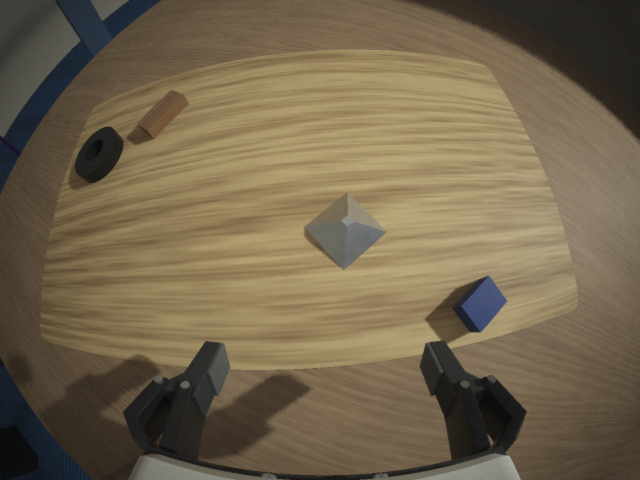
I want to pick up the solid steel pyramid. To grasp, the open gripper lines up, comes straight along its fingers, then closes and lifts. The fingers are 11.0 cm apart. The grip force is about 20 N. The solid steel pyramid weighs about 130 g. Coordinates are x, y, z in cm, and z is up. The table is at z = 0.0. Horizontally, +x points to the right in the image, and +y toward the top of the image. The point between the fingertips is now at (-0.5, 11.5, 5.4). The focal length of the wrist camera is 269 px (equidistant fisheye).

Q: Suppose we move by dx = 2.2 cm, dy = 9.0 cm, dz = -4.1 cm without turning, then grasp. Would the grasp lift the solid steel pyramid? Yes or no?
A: No
